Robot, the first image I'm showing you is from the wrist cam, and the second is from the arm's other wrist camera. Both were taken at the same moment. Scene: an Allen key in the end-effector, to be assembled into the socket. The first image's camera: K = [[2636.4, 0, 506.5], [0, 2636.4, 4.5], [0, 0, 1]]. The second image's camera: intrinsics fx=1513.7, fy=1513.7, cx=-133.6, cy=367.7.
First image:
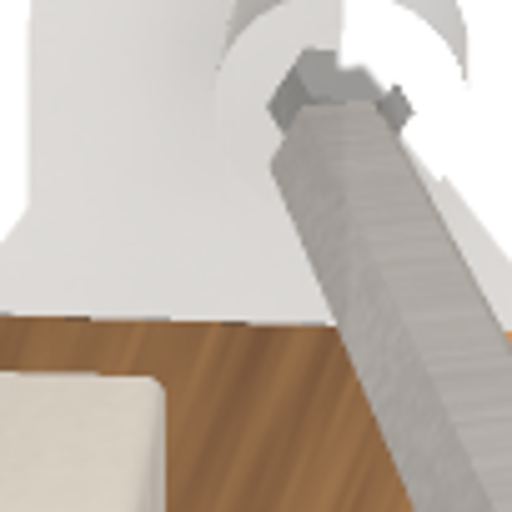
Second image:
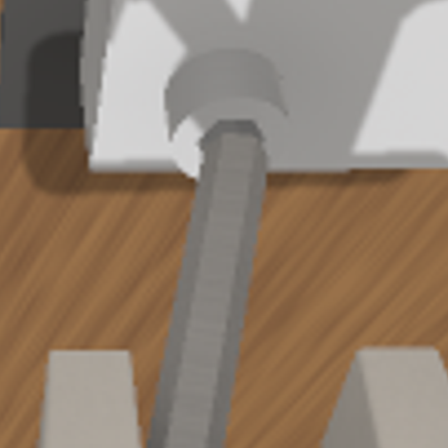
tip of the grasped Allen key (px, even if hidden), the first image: (336, 154)
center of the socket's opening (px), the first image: (340, 109)
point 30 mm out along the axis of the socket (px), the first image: (304, 405)
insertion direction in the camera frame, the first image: [-0.01, -0.38, 0.92]
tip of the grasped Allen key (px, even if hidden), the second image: (236, 151)
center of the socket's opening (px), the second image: (230, 141)
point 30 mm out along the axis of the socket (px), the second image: (269, 350)
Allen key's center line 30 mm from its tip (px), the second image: (199, 362)
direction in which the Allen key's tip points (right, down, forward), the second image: [0.26, -0.79, 0.56]
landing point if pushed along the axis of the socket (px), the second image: (233, 133)
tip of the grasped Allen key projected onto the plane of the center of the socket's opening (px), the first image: (338, 130)
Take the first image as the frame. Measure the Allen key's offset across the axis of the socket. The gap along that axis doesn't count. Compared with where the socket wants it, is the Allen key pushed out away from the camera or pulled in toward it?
Pushed out
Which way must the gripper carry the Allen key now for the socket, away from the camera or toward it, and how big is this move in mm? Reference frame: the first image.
Toward the camera, 1.3 mm.
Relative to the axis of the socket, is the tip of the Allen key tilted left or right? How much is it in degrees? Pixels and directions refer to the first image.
left, 14°
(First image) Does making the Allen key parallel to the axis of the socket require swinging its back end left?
yes
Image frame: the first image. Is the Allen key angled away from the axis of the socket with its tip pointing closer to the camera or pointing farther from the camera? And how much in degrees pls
farther, 3°
